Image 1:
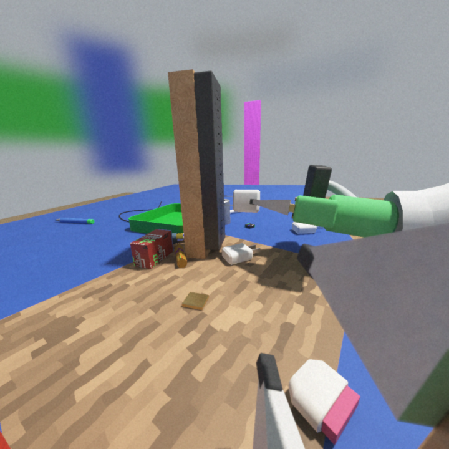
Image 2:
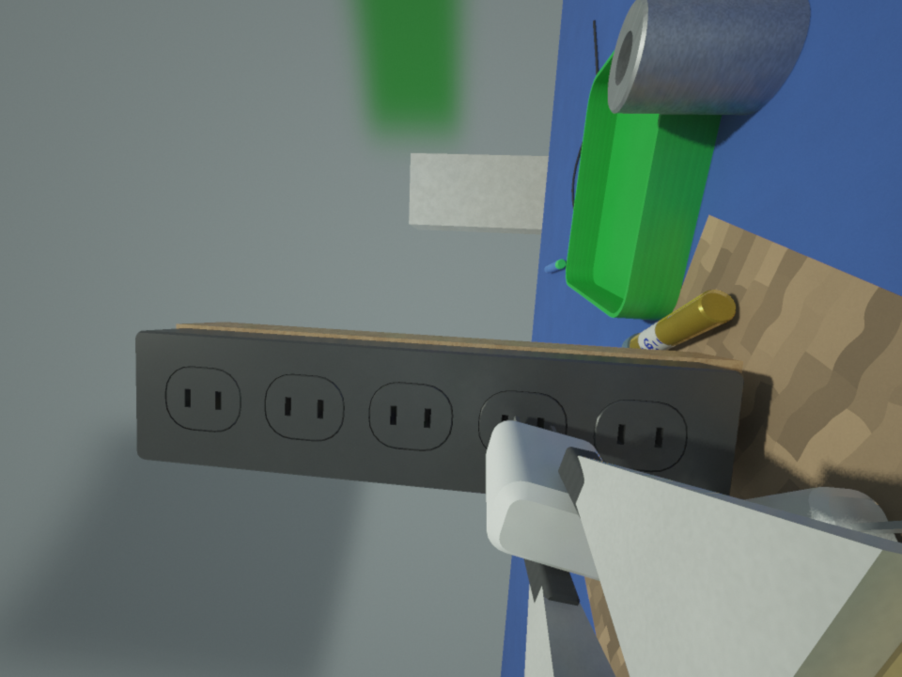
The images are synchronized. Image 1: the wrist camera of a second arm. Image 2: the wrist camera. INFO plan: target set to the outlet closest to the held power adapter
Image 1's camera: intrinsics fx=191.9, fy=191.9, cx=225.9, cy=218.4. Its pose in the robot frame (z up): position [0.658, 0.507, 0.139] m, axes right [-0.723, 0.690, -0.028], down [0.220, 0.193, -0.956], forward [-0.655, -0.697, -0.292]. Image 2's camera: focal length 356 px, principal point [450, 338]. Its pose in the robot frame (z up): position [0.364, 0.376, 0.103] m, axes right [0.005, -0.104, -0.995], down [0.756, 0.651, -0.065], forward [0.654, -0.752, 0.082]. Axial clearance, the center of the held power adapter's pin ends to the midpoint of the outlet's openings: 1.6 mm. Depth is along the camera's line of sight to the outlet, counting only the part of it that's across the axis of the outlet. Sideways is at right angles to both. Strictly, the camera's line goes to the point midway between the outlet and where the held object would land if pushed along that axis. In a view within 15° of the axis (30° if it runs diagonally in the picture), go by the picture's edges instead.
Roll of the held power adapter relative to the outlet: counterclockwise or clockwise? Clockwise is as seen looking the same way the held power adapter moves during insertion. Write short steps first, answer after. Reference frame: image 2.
Across its tip, its midline runs from [512, 423] to [551, 434]
Matched to the outlet, that would run from [511, 427] to [552, 430]
So it's rolled about 12° clockwise
=> clockwise

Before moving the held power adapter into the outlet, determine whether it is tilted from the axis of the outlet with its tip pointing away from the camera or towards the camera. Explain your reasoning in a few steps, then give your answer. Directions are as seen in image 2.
If it were straight, the held power adapter would be seen about 20° from end-on
It's seen about 25° from end-on
Its rear end leans 25 - 20 = 5° away from the camera, so its tip points towards the camera
=> towards

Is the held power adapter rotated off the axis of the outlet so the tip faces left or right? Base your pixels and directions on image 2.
right

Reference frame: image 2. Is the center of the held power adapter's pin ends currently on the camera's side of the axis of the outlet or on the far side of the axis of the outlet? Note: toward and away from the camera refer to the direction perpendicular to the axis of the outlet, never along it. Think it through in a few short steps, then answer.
Image 2: tip at [531, 428], outlet at [522, 426]
Image 1: tip at [222, 200], outlet at [221, 198]
Let g be the gap along the axis, d the offset away from image 2's camera, and s the offset to the right in image 2
s ≈ 2.8 mm
In image 2 it looks 1.8 mm out along the axis: 0.33 g + 0.94 d - 0.03 s = 1.8
In image 1 it looks 1.6 mm out along the axis: 0.98 g - 0.16 d + 0.12 s = 1.6
Solving: g = 1.5 mm, d = 1.5 mm
=> far side

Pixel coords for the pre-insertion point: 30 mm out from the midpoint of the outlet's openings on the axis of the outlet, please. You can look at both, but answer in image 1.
[241, 198]

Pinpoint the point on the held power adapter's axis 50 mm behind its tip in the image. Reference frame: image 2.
[562, 525]

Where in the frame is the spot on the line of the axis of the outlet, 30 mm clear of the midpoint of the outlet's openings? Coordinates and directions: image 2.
[534, 461]

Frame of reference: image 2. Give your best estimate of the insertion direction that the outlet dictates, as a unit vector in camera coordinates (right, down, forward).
[0.09, -0.08, 0.99]

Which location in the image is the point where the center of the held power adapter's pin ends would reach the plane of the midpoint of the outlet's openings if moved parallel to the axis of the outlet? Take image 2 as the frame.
[531, 427]

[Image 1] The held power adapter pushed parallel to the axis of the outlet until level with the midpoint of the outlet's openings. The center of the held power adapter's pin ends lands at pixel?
[221, 200]

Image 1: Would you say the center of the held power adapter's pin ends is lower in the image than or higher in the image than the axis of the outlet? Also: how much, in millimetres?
lower, 3.2 mm

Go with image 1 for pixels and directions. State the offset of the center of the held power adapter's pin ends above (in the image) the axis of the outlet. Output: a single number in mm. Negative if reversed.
-3.2
